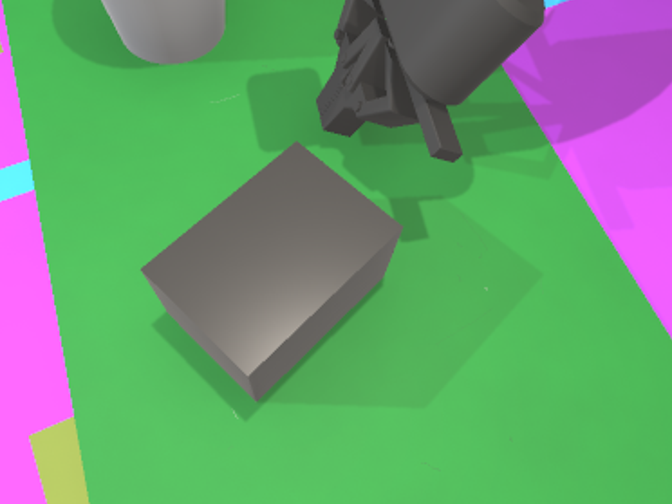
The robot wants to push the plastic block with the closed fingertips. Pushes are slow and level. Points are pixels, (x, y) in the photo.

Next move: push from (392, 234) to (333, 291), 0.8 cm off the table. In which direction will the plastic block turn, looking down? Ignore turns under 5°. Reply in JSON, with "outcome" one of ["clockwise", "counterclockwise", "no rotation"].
{"outcome": "clockwise"}
